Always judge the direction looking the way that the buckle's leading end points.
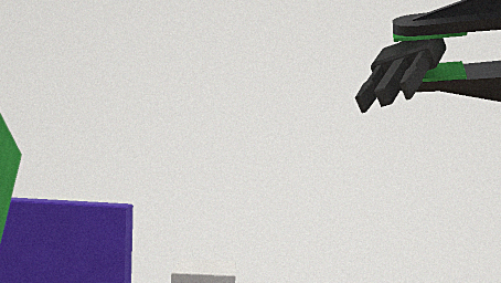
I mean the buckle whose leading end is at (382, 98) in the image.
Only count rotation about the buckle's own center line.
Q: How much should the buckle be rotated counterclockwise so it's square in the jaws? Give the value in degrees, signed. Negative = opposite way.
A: +18
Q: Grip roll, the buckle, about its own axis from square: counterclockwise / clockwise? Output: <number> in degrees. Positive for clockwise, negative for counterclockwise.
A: +18
